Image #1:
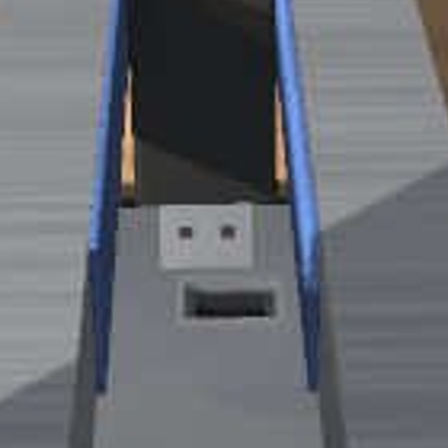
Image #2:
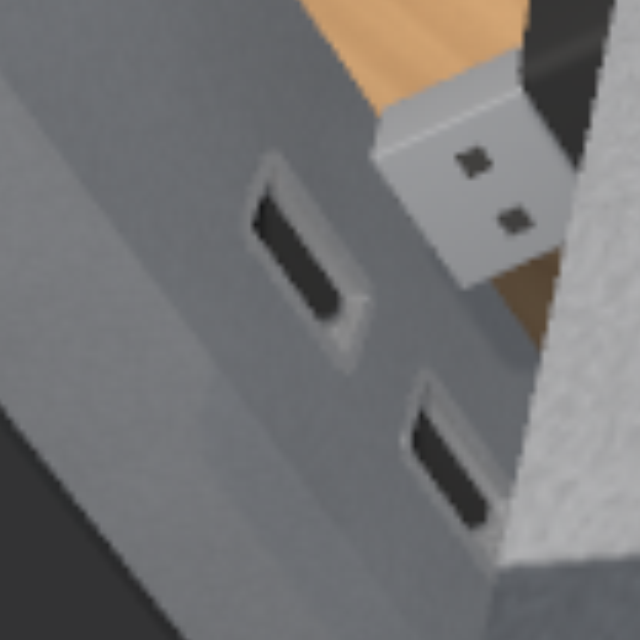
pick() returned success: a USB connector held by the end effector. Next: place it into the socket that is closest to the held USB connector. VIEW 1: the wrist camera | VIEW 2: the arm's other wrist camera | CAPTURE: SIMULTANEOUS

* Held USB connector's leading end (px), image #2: (420, 200)
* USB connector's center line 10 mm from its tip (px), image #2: (559, 137)
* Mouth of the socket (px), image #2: (309, 261)
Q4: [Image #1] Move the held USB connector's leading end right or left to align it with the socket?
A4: Right
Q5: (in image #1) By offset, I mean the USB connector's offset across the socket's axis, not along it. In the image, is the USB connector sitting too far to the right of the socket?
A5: No
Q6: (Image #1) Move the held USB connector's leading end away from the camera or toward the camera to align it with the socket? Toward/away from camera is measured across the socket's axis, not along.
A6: Away
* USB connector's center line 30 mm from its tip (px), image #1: (202, 54)
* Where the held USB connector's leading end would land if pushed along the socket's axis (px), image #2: (279, 252)
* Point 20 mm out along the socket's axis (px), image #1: (229, 186)
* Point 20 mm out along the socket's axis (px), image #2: (577, 162)
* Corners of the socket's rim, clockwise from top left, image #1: (183, 282), (274, 281), (277, 317), (183, 318)
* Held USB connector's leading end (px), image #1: (208, 254)
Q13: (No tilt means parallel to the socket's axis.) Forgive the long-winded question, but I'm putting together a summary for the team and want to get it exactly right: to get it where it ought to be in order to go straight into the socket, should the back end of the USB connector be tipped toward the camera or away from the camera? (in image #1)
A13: Toward
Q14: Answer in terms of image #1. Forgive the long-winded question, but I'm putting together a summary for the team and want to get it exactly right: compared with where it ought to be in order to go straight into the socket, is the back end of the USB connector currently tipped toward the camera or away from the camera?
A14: Away
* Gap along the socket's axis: 10.5 mm
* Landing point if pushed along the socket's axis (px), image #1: (208, 312)
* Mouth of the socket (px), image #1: (229, 299)
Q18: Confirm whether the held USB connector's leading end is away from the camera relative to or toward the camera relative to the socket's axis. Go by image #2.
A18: Toward
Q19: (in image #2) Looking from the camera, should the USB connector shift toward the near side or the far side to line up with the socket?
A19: Far side
